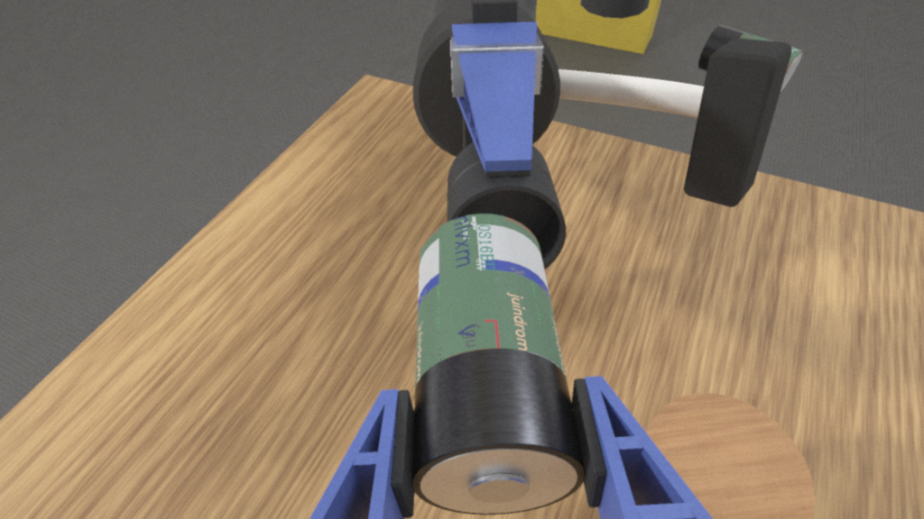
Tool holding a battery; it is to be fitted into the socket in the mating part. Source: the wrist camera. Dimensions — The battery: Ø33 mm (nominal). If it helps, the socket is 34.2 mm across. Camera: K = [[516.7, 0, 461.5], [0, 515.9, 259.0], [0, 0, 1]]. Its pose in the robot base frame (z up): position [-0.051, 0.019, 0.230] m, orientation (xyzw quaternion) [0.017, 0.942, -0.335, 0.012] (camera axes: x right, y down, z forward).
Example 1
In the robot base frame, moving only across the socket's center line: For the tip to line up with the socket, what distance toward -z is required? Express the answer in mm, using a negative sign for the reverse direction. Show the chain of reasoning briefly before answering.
Move to the right ≈ 8.3 mm, along [-1.00, -0.02, 0.08]
Move away from the viewer ≈ 7.5 mm, along [-0.09, 0.22, -0.97]
z: 8.3 × 0.08 + 7.5 × -0.97 = -6.6 mm
Answer: 6.6
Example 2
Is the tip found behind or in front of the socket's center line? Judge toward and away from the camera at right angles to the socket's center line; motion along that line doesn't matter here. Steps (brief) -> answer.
Tip at x=480, y=259, socket at x=506, y=237
Gap along the axis ≈ 19.0 mm
Pushed straight in, it lands at x=477, y=220
Its miss has a component of 20.2 px toward the viewer
Scale that way ≈ 2.68 px/mm
Offset = 20.2 / 2.68 = 7.5 mm
Answer: In front
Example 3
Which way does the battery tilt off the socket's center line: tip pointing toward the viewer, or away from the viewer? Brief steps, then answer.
Tip at x=480, y=259
50 mm back along its center line: x=494, y=430
If it were straight, that would be at x=491, y=414
The difference has a component of 17.9 px away from the viewer
At about 2.96 px/mm, that's 17.9 / 2.96 = 6.0 mm
Its rear end leans asin(6.0 / 50) = 7° that way, so its tip points toward the viewer
Answer: Toward
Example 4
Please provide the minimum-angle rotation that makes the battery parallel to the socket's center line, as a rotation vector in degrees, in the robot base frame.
[7, 0, -1]
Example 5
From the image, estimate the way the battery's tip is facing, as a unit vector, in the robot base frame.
[0.01, -0.99, -0.11]
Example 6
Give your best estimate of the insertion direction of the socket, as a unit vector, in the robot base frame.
[0.00, -0.97, -0.23]
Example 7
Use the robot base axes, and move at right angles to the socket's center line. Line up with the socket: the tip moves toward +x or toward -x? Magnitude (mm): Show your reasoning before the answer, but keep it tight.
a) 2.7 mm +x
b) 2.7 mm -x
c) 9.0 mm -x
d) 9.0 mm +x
Move to the right ≈ 8.3 mm, along [-1.00, -0.02, 0.08]
Move away from the viewer ≈ 7.5 mm, along [-0.09, 0.22, -0.97]
x: 8.3 × -1.0 + 7.5 × -0.09 = -9.0 mm
Answer: c
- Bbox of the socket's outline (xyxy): [451, 190, 561, 279]
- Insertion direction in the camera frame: [-0.02, -0.61, 0.79]
